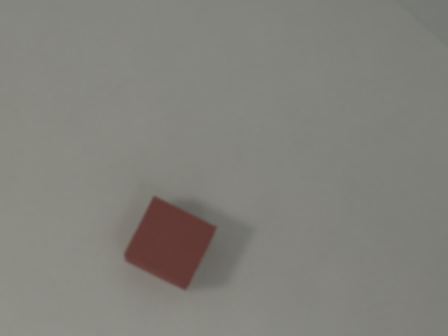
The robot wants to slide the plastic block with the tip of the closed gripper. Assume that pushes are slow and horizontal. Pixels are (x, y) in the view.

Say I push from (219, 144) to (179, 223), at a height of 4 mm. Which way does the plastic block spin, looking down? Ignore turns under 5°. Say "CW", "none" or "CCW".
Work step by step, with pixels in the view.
In the view, it goes mostly down.
The center of mass is at (170, 244).
The push's line passes through the center of mass.
Pushing down, through the center of mass, slides it with almost no turn.
Answer: none
